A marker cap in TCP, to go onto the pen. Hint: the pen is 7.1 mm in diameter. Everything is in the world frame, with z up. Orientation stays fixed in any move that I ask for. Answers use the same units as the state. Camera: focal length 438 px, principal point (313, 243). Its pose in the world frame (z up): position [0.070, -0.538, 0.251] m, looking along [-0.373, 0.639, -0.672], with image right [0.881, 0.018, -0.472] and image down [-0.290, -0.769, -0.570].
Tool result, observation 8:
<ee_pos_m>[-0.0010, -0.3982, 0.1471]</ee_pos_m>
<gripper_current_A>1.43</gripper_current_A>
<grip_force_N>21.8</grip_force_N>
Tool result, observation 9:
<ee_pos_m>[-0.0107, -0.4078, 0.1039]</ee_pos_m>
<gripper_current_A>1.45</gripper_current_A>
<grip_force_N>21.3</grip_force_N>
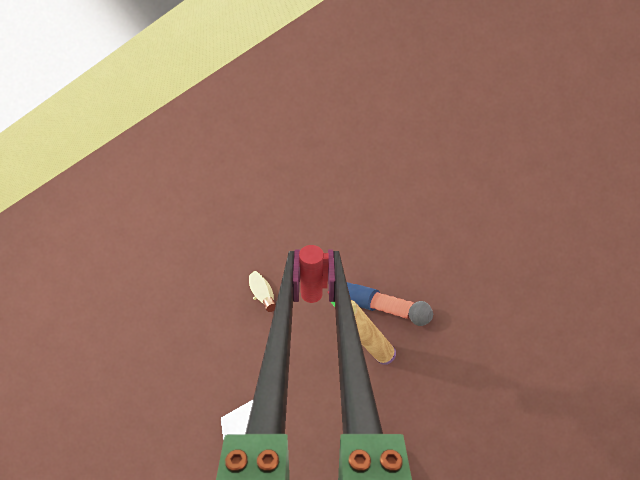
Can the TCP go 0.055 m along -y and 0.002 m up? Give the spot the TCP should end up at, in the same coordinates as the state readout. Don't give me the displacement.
[-0.0107, -0.4628, 0.1059]
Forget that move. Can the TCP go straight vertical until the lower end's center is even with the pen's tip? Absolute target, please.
[-0.0107, -0.4078, 0.0985]
